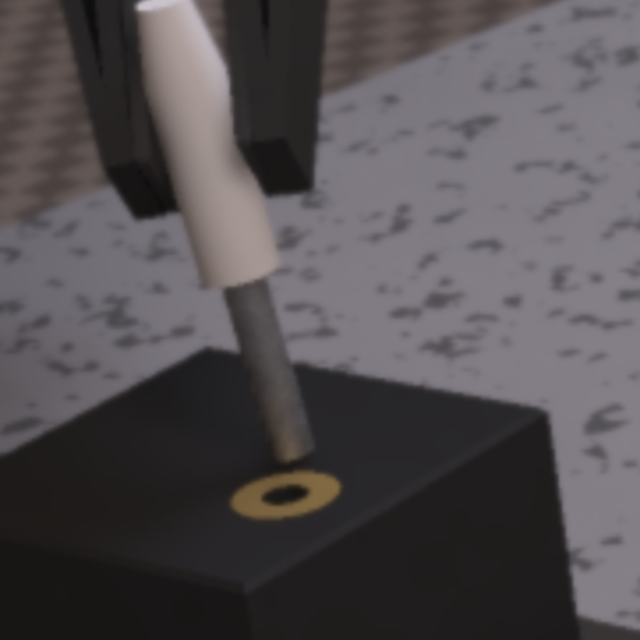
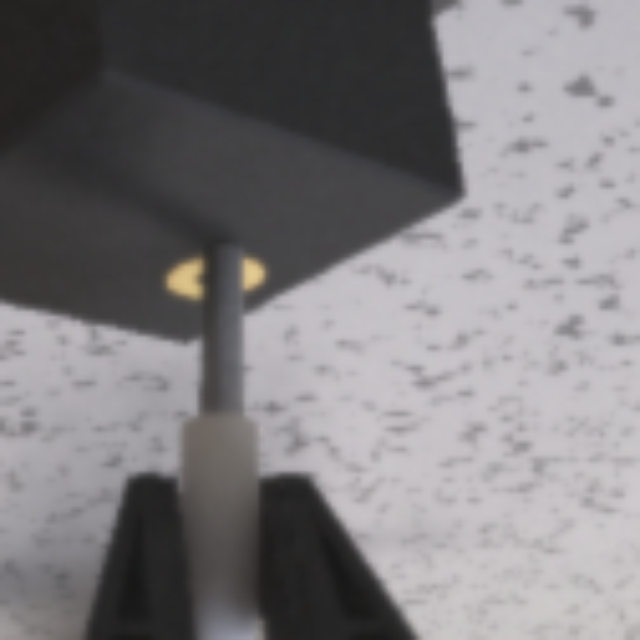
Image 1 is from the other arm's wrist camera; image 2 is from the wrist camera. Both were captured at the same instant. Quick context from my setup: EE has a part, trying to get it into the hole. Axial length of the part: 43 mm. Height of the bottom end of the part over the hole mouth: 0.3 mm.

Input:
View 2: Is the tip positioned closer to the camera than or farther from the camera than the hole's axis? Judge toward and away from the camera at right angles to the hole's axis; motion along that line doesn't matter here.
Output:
closer
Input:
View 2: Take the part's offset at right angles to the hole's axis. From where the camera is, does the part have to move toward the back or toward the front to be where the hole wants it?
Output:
back
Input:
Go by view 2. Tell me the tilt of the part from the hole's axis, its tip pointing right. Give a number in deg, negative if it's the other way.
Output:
6
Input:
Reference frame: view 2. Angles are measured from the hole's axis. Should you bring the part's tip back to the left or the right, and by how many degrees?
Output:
The left, 6°
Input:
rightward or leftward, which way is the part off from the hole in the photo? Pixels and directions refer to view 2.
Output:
rightward
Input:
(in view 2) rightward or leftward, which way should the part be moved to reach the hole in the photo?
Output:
leftward
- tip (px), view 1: [294, 458]
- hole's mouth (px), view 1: [285, 495]
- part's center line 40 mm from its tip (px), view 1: [171, 33]
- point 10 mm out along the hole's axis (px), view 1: [267, 389]
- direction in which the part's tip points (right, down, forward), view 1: [0.23, 0.90, 0.38]
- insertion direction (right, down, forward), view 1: [0.12, 0.91, 0.40]
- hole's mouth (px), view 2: [215, 277]
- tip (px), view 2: [223, 247]
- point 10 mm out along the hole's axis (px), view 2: [225, 371]
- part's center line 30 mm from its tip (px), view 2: [218, 555]
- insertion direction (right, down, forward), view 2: [-0.06, -0.95, 0.32]
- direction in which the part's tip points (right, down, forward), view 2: [0.05, -0.94, 0.33]
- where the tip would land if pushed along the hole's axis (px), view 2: [222, 244]
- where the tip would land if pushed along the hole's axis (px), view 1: [295, 461]
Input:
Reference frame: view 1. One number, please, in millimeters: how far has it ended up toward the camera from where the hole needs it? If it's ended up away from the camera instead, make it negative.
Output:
-7 mm
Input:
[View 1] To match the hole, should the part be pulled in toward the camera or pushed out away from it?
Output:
Pulled in
